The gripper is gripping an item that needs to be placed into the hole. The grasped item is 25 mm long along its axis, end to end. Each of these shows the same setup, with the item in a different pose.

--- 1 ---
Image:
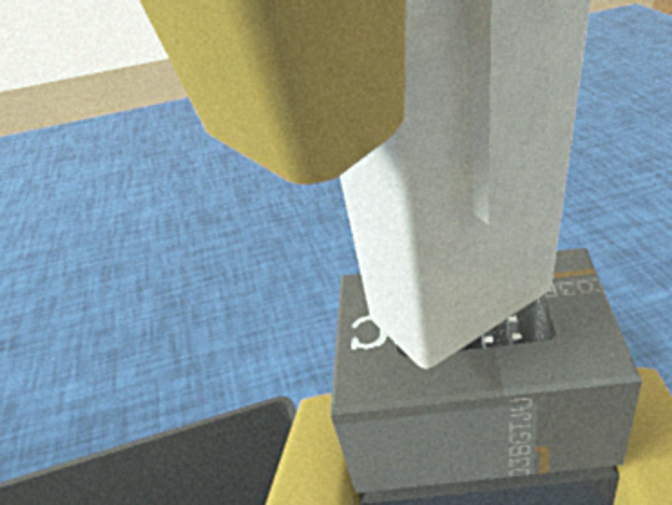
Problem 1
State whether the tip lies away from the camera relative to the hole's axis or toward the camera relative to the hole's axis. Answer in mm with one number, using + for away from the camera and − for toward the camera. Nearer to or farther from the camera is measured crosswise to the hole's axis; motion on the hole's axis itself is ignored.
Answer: -3.7
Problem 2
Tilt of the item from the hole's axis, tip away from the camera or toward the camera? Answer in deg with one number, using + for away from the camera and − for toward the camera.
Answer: 9
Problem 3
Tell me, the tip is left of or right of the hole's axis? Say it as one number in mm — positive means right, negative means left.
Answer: -0.8
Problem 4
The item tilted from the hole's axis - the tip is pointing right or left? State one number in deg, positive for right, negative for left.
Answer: -2

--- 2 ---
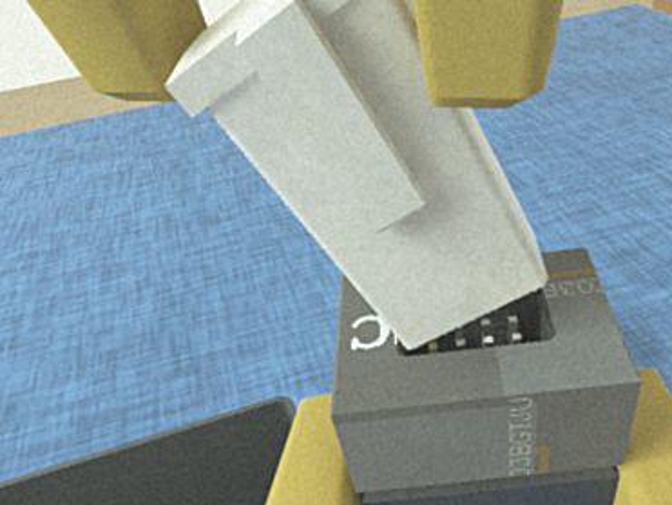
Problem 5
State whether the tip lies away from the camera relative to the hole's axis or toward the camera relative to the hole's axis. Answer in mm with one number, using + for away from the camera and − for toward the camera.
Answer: 0.0
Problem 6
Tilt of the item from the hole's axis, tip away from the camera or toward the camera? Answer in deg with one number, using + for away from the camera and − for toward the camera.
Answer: 3
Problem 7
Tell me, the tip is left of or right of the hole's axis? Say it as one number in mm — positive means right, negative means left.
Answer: 0.0
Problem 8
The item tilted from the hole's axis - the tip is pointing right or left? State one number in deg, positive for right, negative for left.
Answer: 24

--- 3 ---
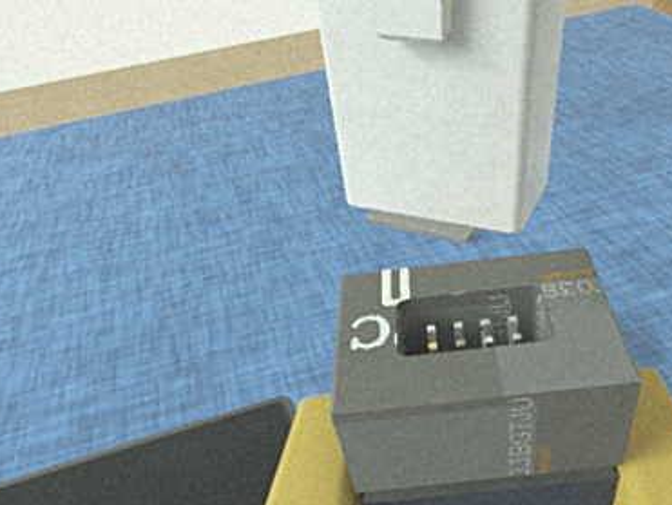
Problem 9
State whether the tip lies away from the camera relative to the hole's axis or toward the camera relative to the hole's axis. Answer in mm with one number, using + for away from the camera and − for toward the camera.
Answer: -0.9
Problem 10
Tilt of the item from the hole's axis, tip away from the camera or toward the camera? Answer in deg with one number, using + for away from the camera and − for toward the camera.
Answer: 1
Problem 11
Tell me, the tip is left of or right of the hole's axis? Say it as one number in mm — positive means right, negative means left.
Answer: -1.3
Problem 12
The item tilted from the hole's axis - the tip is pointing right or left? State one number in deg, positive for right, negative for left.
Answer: -3

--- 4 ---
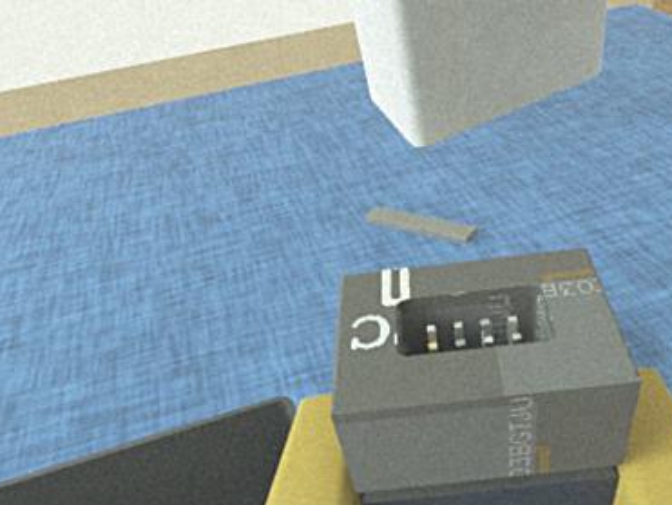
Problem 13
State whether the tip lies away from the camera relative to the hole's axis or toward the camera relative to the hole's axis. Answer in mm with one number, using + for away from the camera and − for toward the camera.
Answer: -0.9
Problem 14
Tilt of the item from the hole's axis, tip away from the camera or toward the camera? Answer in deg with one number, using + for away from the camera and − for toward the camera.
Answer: 9
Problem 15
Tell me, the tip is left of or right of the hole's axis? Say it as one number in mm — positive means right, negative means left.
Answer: 1.6
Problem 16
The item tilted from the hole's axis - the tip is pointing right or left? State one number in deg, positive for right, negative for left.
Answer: 2

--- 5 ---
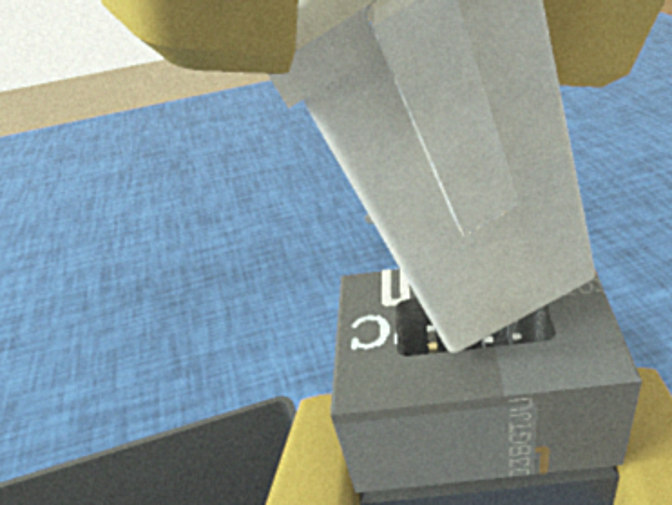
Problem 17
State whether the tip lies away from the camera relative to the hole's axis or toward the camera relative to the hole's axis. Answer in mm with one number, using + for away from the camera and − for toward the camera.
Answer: -0.8
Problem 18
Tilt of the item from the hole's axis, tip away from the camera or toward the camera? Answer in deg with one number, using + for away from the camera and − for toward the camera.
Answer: 12
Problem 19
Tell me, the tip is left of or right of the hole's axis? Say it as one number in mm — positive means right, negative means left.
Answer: 3.0
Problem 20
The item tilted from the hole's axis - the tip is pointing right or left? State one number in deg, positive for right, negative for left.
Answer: 15
